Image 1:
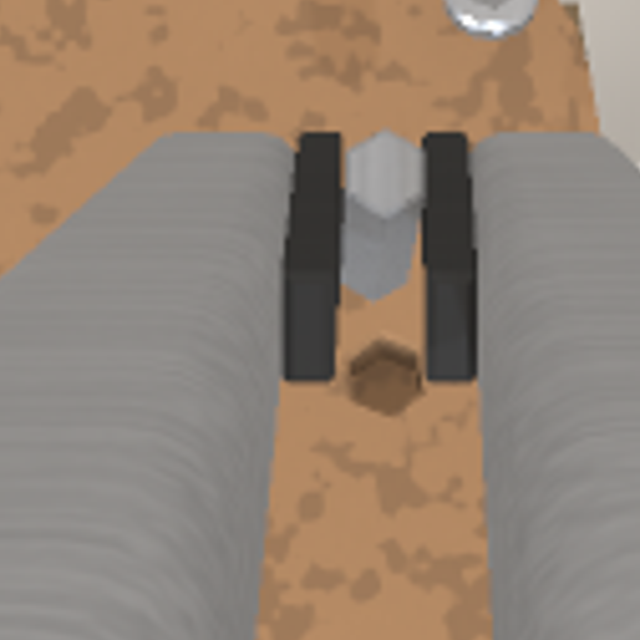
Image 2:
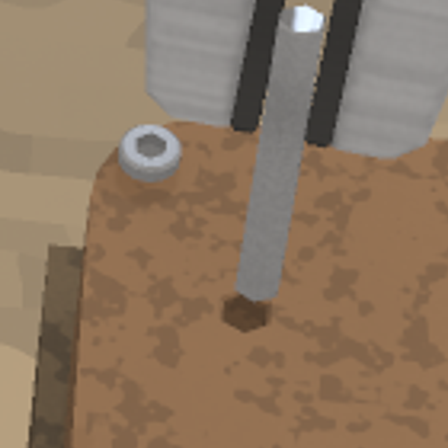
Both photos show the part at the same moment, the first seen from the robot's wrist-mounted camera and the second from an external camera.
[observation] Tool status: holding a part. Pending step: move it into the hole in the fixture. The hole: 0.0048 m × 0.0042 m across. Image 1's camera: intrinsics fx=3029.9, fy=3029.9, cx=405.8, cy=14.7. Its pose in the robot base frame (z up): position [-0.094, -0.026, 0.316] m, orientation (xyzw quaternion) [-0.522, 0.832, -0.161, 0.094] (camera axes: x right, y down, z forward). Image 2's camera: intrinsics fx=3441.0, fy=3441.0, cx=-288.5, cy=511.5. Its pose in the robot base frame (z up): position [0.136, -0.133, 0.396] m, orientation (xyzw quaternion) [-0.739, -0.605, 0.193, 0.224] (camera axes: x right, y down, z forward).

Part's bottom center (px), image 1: [374, 265]
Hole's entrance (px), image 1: [386, 373]
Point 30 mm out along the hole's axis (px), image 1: [389, 224]
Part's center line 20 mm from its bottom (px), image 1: [380, 210]
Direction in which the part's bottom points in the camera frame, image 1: [-0.03, 0.22, 0.97]
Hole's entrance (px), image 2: [245, 310]
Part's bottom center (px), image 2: [257, 287]
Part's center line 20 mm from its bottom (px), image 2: [285, 122]
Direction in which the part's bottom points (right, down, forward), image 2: [-0.01, 0.68, 0.73]
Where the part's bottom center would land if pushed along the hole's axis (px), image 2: [246, 346]
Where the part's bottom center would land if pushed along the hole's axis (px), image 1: [373, 307]
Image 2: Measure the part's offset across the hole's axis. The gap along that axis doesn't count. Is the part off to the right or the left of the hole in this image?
The right
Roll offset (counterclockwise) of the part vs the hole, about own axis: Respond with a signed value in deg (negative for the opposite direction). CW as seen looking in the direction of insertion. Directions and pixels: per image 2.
-8
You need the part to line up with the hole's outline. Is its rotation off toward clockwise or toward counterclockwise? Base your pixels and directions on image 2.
It's off toward clockwise.
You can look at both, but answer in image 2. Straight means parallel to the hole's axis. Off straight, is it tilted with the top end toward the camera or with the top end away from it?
Top away
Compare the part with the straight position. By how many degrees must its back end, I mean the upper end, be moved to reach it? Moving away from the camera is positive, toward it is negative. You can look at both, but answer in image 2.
-9°
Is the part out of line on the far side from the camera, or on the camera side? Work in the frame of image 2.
On the camera side, 4 mm.
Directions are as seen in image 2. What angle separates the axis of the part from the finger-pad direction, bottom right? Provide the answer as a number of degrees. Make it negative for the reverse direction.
2
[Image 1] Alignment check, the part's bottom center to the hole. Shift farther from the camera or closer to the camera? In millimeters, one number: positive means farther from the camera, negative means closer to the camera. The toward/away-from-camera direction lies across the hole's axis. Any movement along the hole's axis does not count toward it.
-4
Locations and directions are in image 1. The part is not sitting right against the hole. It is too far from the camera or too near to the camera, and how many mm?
Too far from the camera, by 4 mm.
